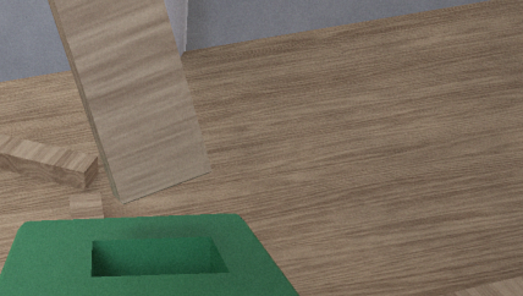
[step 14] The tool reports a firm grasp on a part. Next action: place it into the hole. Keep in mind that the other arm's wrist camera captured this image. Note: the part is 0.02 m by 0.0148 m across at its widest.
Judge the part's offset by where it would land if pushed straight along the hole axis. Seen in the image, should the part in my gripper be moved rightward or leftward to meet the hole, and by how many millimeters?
Leftward, 1.0 mm

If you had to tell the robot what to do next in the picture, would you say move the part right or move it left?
I'd say move it left.

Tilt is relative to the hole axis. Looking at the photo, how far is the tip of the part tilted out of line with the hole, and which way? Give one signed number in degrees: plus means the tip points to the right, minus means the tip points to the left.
17°

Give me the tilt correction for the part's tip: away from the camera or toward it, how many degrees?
Away from the camera, 4°

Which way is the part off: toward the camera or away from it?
Away from the camera, 15.0 mm.

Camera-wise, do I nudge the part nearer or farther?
nearer

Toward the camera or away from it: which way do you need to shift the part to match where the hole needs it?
Toward
